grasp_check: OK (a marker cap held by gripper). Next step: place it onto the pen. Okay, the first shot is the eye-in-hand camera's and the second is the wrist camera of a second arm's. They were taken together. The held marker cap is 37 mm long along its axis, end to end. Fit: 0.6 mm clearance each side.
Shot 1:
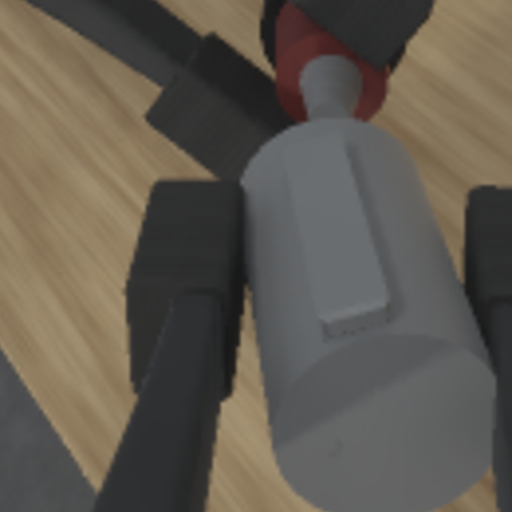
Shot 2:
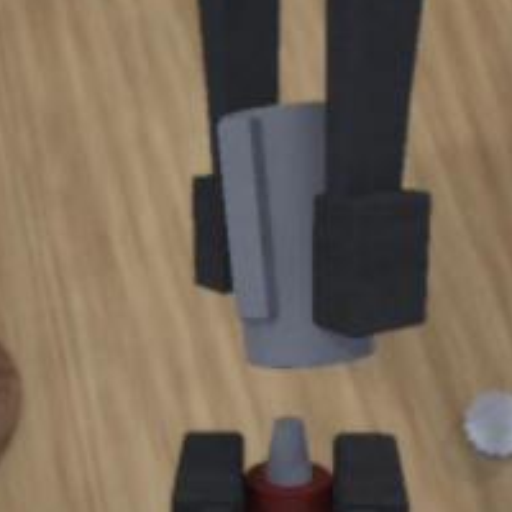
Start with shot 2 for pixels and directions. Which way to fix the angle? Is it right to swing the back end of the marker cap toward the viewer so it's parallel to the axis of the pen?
Yes
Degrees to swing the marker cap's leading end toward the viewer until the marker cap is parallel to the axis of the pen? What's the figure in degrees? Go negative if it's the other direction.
-7.7
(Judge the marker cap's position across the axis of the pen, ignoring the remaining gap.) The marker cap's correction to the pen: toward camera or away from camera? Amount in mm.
Toward camera, 2.7 mm.
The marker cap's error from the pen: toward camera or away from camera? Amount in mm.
Away from camera, 2.7 mm.
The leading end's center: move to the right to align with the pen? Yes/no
No
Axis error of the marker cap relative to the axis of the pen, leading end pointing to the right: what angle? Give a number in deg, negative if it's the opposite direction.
5.4
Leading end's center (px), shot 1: [329, 197]
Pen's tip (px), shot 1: [329, 119]
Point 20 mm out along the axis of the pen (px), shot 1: [324, 216]
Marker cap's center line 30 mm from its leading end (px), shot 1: [376, 379]
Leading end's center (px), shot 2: [310, 355]
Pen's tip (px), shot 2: [288, 421]
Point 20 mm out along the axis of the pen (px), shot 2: [288, 293]
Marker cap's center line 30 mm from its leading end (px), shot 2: [292, 156]
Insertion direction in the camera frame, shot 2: [0.02, 0.96, 0.26]
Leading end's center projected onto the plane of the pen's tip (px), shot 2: [310, 415]
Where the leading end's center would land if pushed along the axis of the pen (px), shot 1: [331, 152]
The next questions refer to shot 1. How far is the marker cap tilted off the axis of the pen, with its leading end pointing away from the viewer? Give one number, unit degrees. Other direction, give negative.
0.1
